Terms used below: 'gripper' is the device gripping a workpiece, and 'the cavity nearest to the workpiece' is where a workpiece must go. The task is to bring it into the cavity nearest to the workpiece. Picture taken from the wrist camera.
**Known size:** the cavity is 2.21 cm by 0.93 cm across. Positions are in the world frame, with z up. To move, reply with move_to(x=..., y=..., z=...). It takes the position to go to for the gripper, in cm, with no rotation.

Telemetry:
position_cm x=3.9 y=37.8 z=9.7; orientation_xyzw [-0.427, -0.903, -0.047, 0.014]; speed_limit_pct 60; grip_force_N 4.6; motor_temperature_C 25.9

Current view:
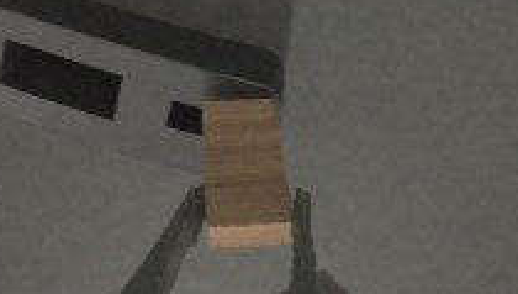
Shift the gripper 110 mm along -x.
move_to(x=-7.1, y=37.8, z=9.7)
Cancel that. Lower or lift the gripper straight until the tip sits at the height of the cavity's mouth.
move_to(x=3.9, y=37.8, z=9.4)
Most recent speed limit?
60%
